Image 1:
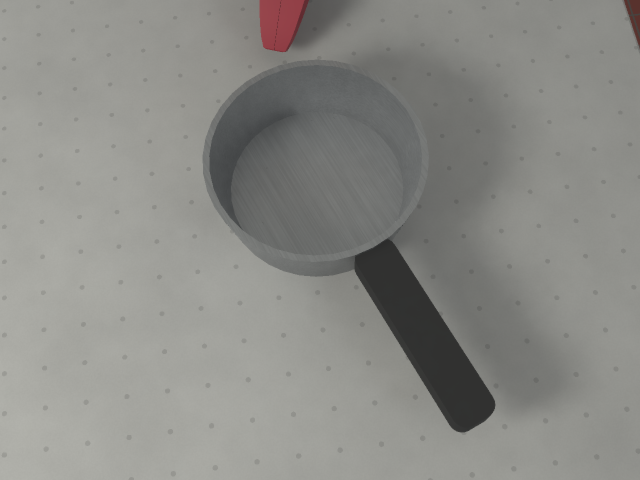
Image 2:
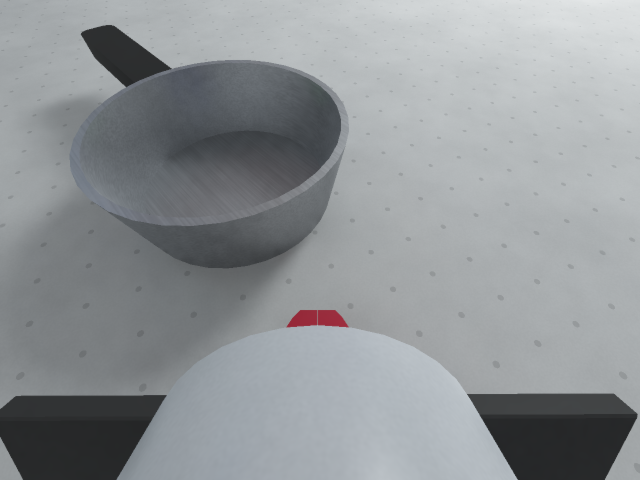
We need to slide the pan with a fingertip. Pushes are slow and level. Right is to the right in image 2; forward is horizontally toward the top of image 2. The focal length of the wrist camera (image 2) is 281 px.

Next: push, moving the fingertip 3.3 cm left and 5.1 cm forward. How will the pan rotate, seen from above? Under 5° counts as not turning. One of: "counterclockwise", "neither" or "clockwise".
neither

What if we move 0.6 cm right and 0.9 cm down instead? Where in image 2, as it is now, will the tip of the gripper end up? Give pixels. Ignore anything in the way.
(331, 323)

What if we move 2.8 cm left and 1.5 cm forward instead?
(248, 281)

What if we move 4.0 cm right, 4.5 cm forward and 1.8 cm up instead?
(411, 198)

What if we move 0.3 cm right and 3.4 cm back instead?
(326, 419)

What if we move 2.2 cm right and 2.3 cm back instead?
(380, 383)
